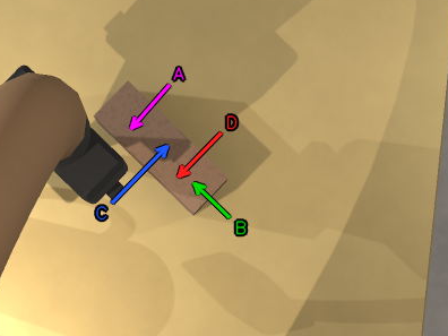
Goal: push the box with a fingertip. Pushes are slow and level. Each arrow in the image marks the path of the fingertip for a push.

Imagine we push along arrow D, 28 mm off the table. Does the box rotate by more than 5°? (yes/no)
yes
